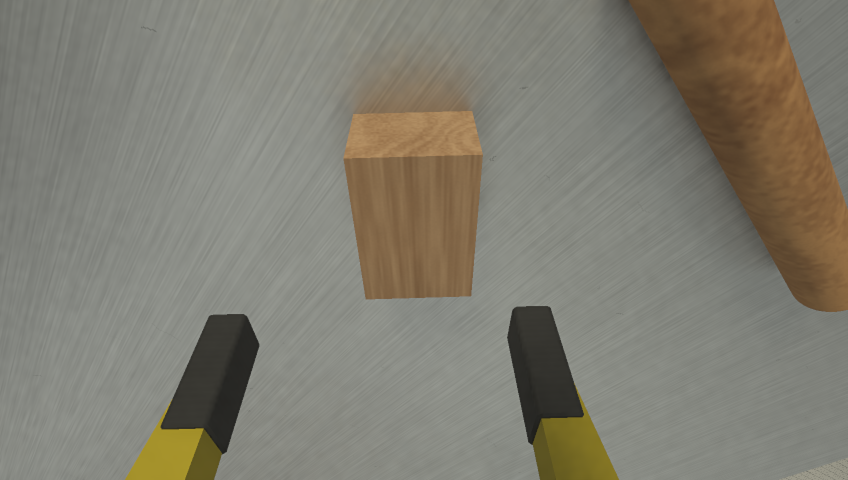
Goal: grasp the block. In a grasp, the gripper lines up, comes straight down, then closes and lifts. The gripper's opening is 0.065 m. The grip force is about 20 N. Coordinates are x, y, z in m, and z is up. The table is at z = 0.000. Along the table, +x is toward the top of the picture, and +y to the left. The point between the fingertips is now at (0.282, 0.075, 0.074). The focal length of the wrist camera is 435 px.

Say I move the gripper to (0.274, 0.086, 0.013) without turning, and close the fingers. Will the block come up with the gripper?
No.

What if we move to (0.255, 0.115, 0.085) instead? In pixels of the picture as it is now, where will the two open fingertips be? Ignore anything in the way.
(119, 426) and (356, 419)
